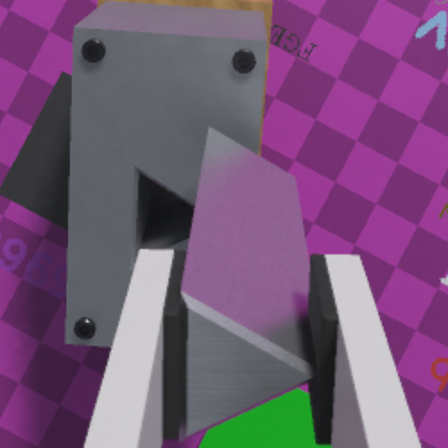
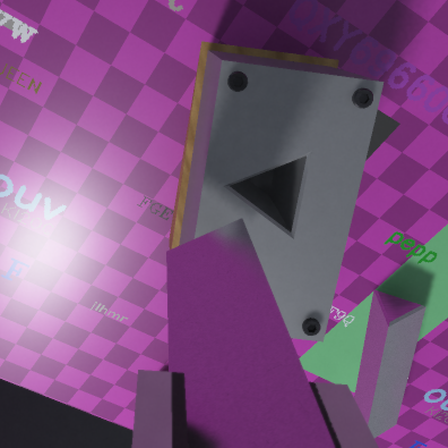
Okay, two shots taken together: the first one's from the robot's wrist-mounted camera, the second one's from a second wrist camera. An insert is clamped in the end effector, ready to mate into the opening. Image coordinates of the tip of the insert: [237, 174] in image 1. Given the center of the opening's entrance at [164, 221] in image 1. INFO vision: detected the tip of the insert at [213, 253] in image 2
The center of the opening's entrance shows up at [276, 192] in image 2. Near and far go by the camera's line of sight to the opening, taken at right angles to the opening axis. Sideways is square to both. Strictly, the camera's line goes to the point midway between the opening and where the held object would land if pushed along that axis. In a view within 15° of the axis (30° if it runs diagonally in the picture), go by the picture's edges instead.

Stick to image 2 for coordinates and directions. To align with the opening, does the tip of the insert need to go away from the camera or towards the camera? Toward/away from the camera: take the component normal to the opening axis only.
towards

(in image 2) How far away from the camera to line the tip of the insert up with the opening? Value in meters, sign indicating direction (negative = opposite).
-0.0067

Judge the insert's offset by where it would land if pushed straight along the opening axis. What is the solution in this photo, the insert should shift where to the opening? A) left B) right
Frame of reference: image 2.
B

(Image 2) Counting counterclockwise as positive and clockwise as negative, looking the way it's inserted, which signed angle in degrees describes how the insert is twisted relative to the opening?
3°

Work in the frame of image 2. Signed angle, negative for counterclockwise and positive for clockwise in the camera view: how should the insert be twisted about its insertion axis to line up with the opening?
3°

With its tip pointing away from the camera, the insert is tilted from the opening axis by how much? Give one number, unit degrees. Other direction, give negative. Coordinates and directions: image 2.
0

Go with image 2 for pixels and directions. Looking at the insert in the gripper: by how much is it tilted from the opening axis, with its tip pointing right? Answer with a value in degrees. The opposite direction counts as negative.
0
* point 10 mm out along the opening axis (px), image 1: [160, 235]
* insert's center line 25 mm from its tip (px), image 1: [235, 208]
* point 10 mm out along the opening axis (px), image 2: [282, 202]
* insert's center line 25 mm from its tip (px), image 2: [221, 291]
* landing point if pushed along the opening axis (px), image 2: [210, 239]
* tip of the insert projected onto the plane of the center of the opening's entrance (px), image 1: [237, 160]

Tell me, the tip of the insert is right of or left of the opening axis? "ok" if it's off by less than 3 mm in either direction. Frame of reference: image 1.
right

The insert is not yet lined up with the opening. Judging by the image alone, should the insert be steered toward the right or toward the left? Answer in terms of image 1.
Toward the left
